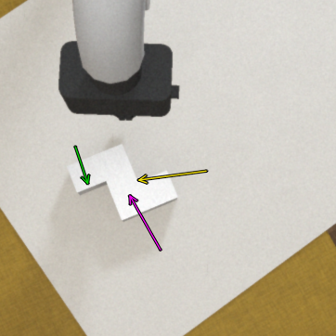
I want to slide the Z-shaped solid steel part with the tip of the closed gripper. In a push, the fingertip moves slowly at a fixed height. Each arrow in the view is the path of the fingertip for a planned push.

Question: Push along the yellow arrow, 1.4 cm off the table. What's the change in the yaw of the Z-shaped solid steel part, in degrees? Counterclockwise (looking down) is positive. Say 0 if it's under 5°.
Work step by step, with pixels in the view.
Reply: The push goes from [206, 170] to [139, 180].
In the view, it goes mostly left.
The center of mass is at [122, 183].
The push's line passes through the center of mass.
Pushing left, through the center of mass, slides it with almost no turn.
Answer: 0
